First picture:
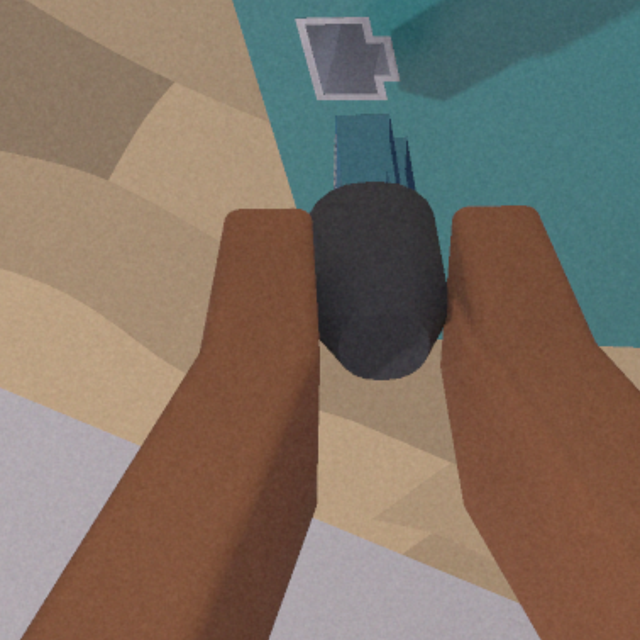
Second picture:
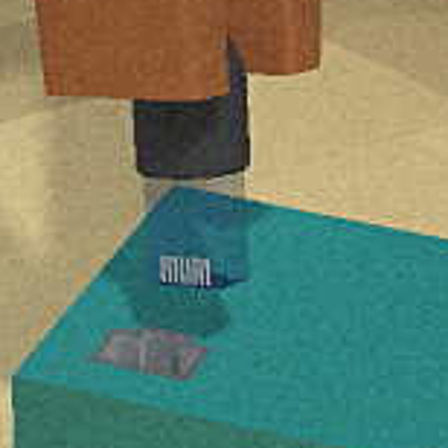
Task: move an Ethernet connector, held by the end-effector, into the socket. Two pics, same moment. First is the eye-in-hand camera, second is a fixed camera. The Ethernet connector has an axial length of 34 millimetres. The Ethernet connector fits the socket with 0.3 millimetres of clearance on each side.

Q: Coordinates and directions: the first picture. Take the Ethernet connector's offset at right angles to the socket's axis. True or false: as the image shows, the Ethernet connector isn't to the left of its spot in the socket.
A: True

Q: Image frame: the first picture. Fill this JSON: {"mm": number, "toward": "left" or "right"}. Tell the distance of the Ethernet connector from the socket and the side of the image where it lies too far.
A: {"mm": 5, "toward": "right"}

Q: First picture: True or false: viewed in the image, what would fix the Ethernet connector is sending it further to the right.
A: False

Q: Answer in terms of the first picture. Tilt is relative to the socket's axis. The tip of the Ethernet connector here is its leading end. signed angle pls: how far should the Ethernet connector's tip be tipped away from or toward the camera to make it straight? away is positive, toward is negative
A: -15.0°

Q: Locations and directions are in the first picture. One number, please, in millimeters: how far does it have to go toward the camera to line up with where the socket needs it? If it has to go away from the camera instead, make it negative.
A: +4 mm

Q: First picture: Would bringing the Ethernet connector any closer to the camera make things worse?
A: No

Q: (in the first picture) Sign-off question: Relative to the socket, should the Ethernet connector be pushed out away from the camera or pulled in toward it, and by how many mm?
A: In toward the camera, 4 mm

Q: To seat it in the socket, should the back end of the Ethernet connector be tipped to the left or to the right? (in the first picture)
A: left

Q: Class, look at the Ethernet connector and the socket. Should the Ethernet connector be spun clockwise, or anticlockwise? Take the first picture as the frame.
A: anticlockwise

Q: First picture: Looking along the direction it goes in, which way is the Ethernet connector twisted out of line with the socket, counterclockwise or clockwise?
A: It's twisted 11.2° clockwise out of line.

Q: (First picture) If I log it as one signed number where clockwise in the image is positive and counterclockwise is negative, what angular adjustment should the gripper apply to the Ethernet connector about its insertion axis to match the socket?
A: -11.2°
